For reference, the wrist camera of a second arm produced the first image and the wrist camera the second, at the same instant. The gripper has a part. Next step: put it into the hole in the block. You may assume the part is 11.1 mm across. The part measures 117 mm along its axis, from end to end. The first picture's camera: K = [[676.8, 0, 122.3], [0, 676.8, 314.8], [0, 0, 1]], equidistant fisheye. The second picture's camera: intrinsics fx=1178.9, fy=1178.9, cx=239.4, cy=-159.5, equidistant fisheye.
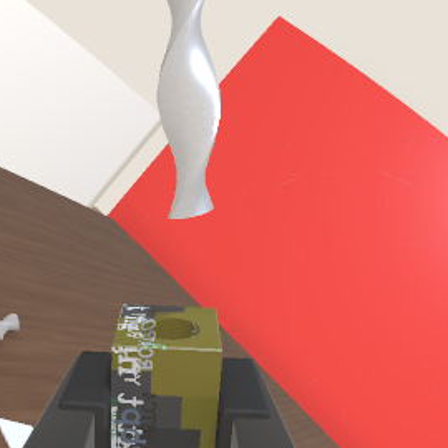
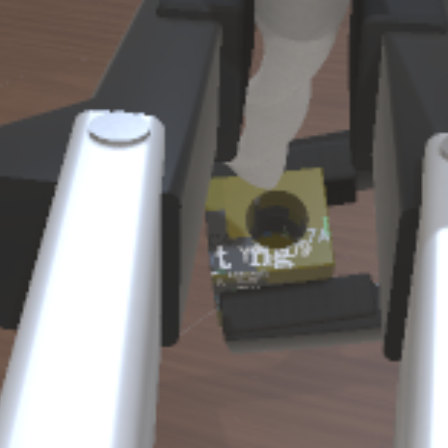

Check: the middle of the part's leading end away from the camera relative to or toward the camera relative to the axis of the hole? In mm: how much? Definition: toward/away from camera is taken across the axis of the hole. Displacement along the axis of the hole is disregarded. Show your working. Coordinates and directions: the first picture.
The first picture: leading end at [191, 212], hole at [169, 328]
The second picture: leading end at [249, 166], hole at [277, 219]
Let g be the gap along the axis, d the offset away from the first picture's camera, and s the offset to the right in the first picture
s ≈ 3.1 mm
In the first picture it looks 21.3 mm out along the axis: 0.94 g + 0.35 d = 21.3
In the second picture it looks -4.9 mm across the axis (right is positive): -0.99 d - 0.13 s = -4.9
Solving: g = 21.0 mm, d = 4.5 mm
Answer: away, 4.5 mm
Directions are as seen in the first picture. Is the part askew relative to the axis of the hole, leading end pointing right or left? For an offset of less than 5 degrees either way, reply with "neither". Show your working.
Leading end at [191, 212]
30 mm back along its center line: [187, 46]
If it were straight, that would be at [197, 46]
The difference has a component of 10.2 px left
At about 5.78 px/mm, that's 10.2 / 5.78 = 1.8 mm
Its back end leans asin(1.8 / 30) = 3° that way, so its leading end points right
Answer: neither
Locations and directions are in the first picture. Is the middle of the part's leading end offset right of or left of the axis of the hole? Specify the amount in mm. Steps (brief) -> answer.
Leading end at [191, 212], hole at [169, 328]
Gap along the axis ≈ 21.0 mm
Pushed straight in, it lands at [186, 320]
Its miss has a component of 16.6 px right
Scale that way ≈ 5.32 px/mm
Offset = 16.6 / 5.32 = 3.1 mm
Answer: right, 3.1 mm
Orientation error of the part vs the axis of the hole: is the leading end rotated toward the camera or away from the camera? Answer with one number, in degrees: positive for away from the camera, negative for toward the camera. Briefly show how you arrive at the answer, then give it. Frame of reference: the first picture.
If it were straight, the part would be seen about 79° from end-on
It's seen about 74° from end-on
Its back end leans 79 - 74 = 5° toward the camera, so its leading end points away from the camera
Answer: 5
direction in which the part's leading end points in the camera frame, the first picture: [0.05, 0.91, 0.42]
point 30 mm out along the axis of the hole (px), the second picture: [279, 162]
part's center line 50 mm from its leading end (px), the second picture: [284, 50]
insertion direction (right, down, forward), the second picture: [0.02, 0.59, 0.81]
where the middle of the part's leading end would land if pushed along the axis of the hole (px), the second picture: [250, 205]
